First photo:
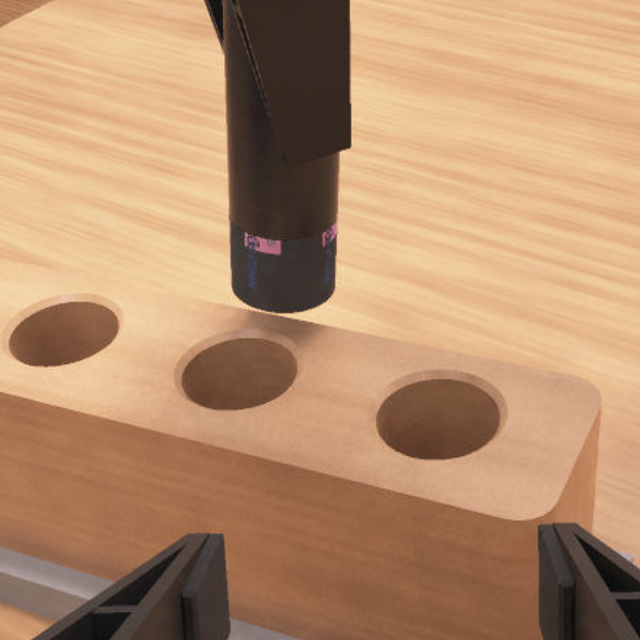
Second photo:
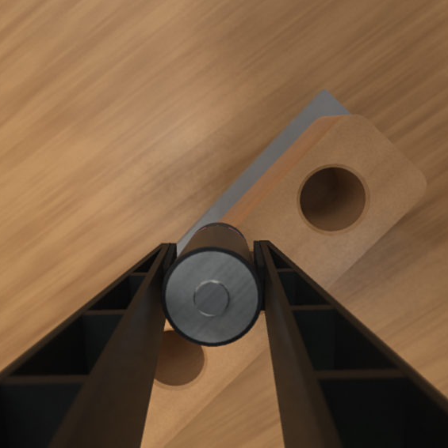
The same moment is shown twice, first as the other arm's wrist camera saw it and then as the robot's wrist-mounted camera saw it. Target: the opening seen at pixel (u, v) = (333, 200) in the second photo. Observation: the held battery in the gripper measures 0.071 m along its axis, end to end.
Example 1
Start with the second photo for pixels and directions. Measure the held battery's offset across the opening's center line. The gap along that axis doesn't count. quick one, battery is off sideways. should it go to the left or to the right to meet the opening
to the right
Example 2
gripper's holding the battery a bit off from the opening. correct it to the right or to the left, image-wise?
to the right
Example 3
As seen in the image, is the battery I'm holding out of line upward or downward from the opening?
downward
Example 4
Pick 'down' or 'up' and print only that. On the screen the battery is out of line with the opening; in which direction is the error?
down
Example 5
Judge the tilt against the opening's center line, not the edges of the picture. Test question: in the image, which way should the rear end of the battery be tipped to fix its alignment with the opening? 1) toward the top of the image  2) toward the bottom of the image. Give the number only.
2
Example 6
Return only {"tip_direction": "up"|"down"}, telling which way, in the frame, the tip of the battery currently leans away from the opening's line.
{"tip_direction": "down"}
